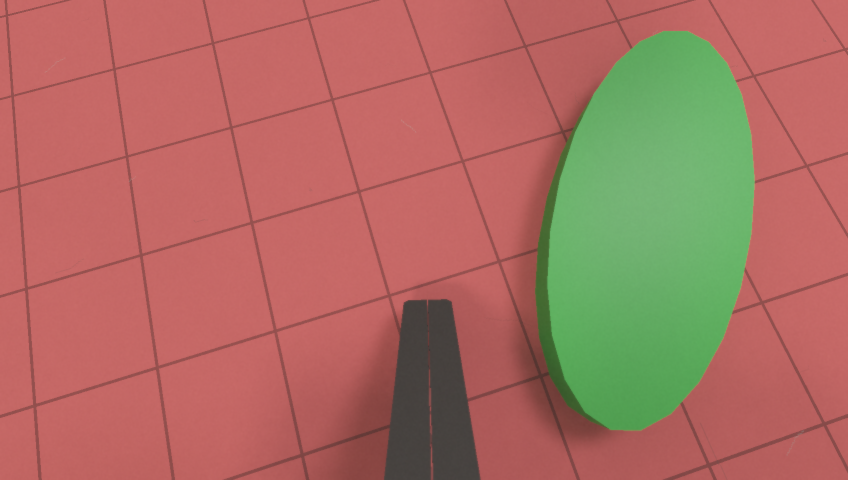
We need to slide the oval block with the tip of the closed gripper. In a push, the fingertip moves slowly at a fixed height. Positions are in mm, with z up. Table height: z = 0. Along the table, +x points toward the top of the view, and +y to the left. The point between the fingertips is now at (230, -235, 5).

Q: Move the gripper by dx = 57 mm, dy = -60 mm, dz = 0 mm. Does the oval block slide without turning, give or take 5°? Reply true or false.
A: false
